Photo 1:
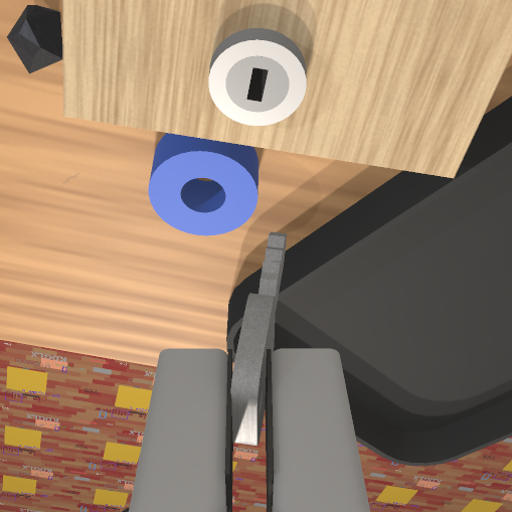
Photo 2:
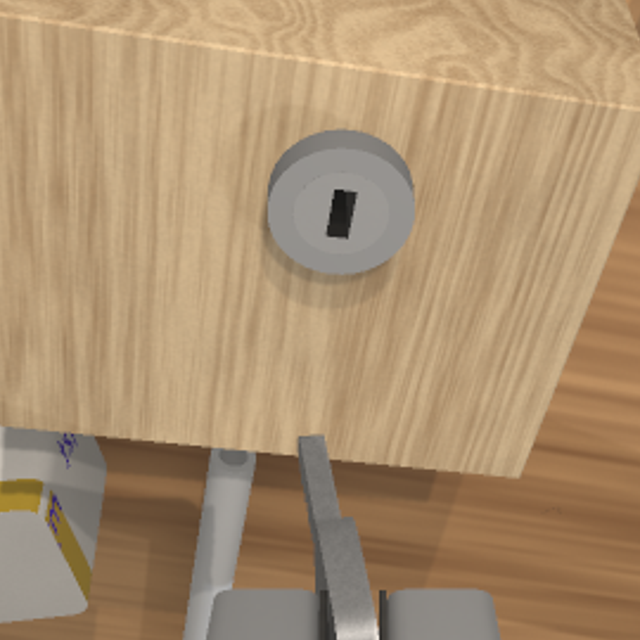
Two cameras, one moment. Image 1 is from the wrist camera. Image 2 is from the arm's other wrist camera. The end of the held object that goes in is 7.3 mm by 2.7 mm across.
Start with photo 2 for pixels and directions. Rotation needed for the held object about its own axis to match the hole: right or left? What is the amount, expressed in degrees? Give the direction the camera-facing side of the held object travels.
Right, 10°

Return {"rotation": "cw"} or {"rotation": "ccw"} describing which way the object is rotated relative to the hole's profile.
{"rotation": "ccw"}

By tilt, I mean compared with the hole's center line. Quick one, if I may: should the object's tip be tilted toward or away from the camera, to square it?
Toward

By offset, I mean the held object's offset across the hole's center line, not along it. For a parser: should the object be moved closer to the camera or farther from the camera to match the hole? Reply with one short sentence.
It should be moved farther from the camera.

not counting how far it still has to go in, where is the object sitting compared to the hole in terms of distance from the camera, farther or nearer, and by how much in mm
nearer, 0.9 mm

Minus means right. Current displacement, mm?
4.6 mm
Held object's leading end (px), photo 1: (278, 237)
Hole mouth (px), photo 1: (257, 84)
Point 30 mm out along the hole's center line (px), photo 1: (253, 176)
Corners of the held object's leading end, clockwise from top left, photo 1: (270, 231), (286, 233), (286, 242), (270, 240)
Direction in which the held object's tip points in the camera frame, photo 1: [0.15, -0.77, 0.62]
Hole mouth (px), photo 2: (341, 214)
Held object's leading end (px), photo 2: (309, 442)
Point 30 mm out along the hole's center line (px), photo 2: (346, 358)
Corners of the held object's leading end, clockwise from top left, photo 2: (296, 436), (320, 434), (321, 448), (297, 451)
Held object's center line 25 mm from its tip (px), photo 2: (341, 611)
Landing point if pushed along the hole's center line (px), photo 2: (307, 209)
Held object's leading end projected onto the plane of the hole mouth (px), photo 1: (279, 88)

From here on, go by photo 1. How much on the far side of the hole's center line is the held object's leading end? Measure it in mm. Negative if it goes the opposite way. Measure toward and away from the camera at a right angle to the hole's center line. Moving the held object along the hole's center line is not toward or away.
0.9

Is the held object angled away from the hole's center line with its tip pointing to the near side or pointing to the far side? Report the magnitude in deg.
Near side, 3°

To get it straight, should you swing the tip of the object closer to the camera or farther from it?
farther
